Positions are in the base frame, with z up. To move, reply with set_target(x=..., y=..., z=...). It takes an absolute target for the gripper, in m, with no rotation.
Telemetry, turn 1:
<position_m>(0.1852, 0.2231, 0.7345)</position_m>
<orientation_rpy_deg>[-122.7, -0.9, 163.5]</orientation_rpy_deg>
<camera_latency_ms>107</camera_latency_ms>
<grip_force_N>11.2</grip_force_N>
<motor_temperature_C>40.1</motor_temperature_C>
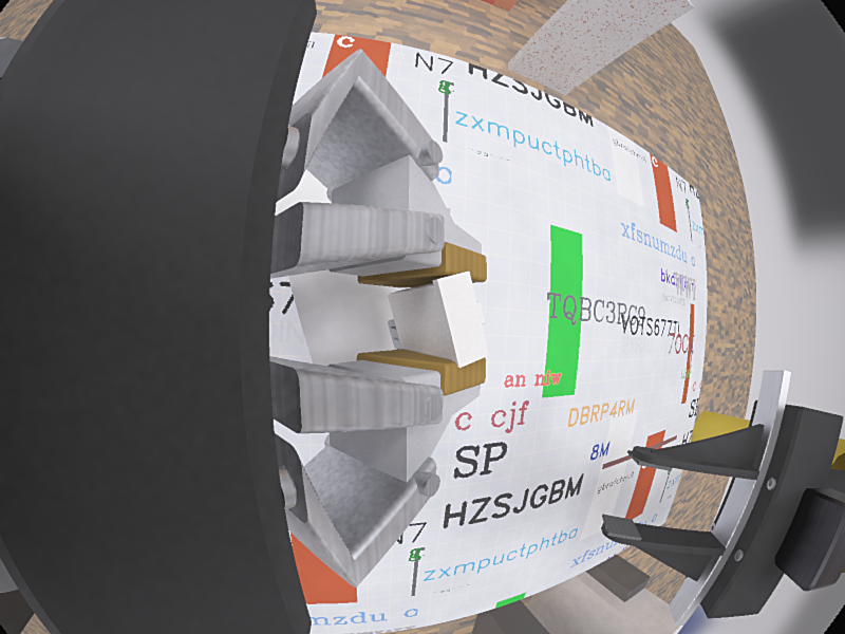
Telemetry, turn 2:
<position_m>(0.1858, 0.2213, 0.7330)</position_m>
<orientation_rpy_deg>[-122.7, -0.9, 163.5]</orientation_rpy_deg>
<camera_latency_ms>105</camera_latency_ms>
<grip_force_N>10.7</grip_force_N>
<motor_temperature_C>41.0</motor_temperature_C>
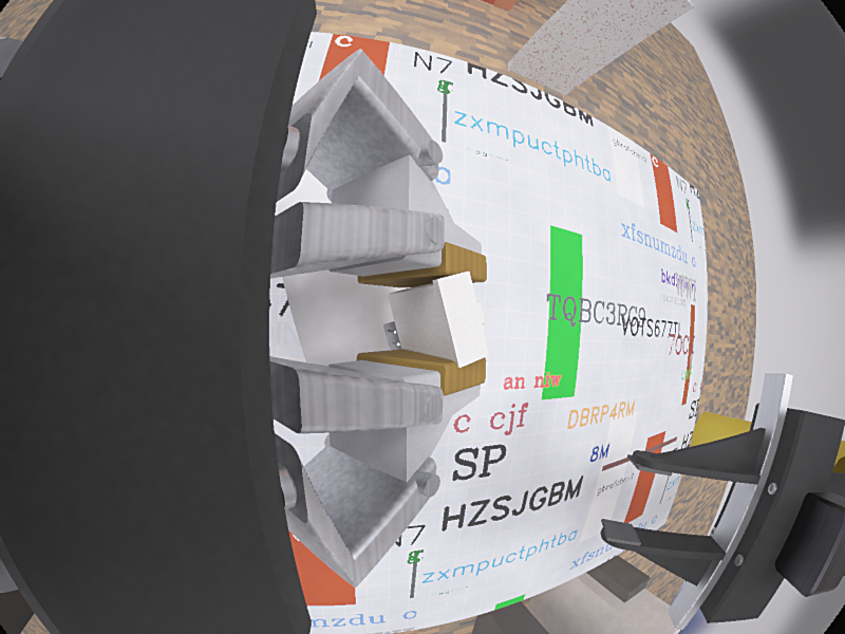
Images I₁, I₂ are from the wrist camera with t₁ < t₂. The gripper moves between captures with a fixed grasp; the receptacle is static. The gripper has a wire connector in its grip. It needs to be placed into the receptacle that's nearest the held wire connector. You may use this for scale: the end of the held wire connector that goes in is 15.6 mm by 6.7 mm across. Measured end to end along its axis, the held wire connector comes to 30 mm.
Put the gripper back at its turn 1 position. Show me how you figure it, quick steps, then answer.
Now at (0.1858, 0.2213, 0.7330)
Move by (-0.0006, 0.0018, 0.0015)
x: 0.1858 - 0.0006 = 0.1852
y: 0.2213 + 0.0018 = 0.2231
z: 0.7330 + 0.0015 = 0.7345
So: set_target(x=0.1852, y=0.2231, z=0.7345)

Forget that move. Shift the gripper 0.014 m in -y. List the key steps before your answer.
Now at (0.1858, 0.2213, 0.7330)
Move by (0.0000, -0.0140, 0.0000)
x: 0.1858 + 0.0000 = 0.1858
y: 0.2213 - 0.0140 = 0.2073
z: 0.7330 + 0.0000 = 0.7330
So: set_target(x=0.1858, y=0.2073, z=0.7330)

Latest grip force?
10.7 N
